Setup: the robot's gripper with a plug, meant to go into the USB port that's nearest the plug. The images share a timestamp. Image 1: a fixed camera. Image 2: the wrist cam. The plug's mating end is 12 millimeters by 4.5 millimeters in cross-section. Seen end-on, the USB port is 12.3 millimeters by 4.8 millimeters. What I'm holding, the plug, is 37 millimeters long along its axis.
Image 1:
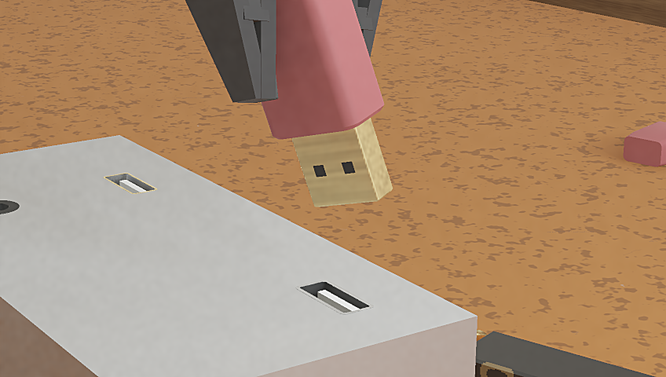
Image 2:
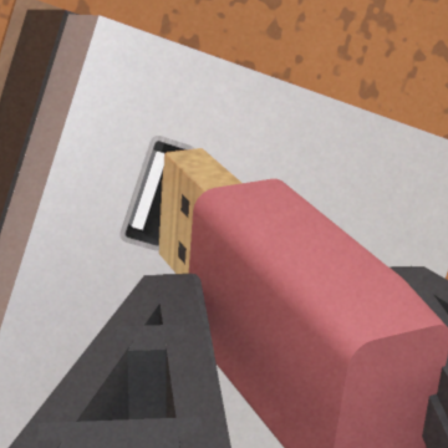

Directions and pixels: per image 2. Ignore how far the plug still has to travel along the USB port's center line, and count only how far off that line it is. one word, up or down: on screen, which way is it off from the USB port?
up

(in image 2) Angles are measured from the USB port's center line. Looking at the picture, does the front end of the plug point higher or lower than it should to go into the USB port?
higher

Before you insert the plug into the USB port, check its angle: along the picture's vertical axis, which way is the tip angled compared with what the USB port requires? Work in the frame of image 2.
Up

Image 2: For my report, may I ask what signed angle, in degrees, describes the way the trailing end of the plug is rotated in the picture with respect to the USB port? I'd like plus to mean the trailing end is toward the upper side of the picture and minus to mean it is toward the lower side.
-15°

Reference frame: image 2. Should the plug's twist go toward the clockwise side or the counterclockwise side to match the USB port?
clockwise

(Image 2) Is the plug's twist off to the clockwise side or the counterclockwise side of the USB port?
counterclockwise

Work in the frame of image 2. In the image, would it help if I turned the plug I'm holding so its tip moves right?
Yes

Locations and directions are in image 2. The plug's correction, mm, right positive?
1.8 mm
